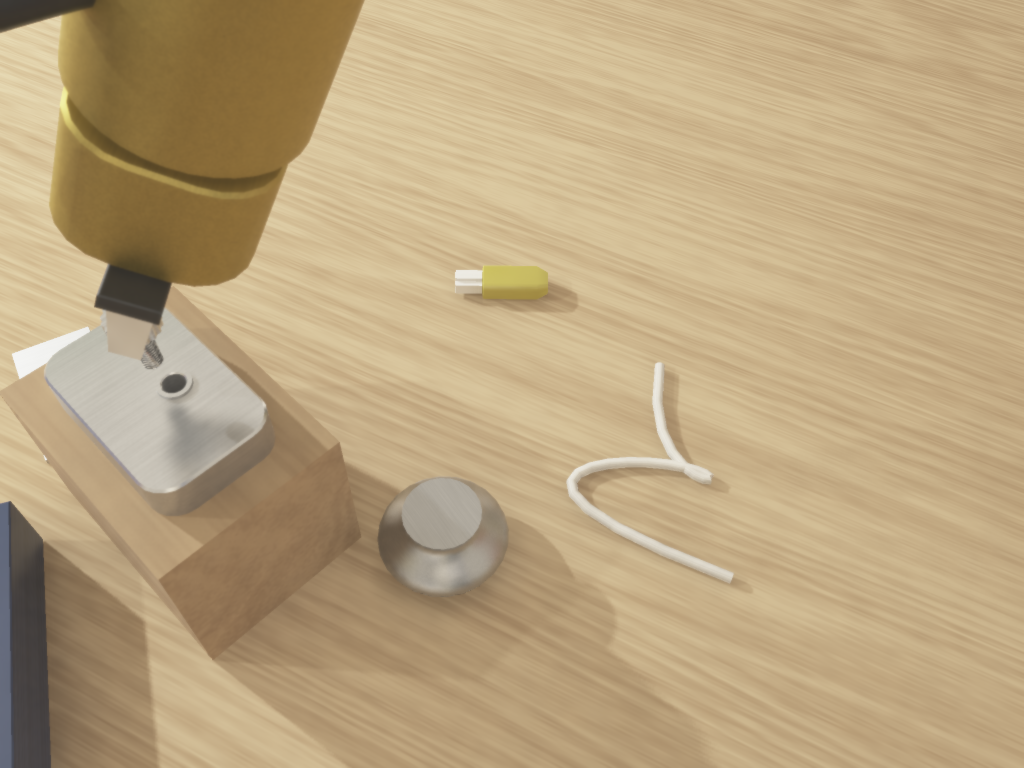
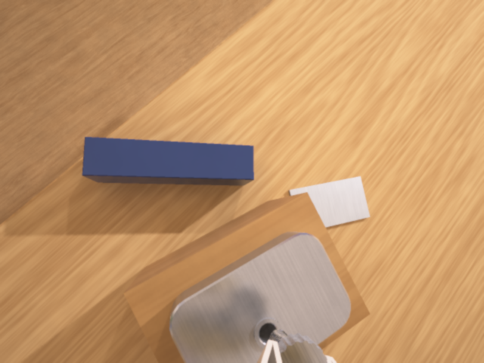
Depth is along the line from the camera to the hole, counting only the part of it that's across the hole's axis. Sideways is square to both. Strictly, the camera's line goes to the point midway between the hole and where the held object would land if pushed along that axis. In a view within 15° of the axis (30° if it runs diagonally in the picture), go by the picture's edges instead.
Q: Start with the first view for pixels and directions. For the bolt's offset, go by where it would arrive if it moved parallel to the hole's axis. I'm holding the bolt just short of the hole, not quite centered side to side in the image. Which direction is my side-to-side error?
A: Leftward.

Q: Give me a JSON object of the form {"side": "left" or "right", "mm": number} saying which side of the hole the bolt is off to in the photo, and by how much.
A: {"side": "left", "mm": 3.5}
